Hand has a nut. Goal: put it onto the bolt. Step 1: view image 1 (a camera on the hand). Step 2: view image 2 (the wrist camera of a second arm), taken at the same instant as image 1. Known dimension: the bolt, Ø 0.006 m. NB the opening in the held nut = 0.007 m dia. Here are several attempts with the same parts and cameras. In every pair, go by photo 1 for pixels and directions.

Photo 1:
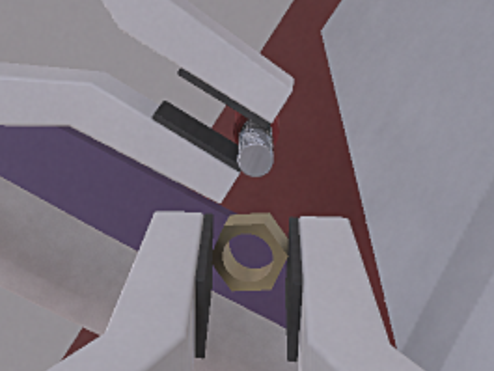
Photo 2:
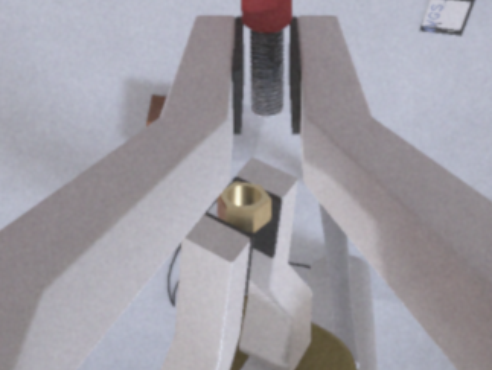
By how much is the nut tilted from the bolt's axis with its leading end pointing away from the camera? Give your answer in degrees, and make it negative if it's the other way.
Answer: +2
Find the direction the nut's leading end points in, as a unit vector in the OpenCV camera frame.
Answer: [0.18, -0.35, 0.92]

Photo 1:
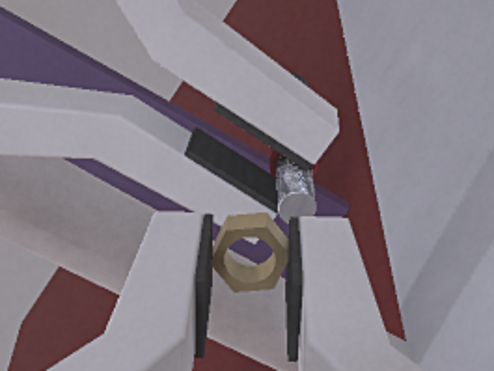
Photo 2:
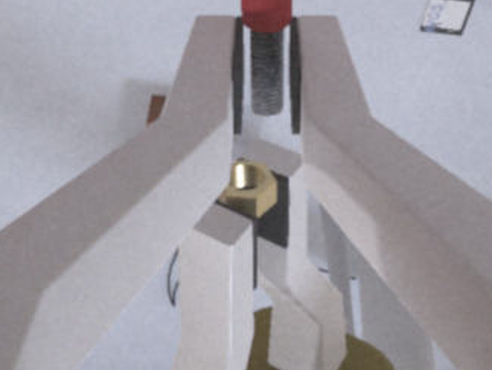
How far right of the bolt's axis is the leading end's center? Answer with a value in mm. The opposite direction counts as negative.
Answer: -6.9
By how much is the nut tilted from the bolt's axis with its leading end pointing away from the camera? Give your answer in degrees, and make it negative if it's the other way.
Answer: +1
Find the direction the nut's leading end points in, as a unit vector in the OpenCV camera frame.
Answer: [0.04, -0.47, 0.88]
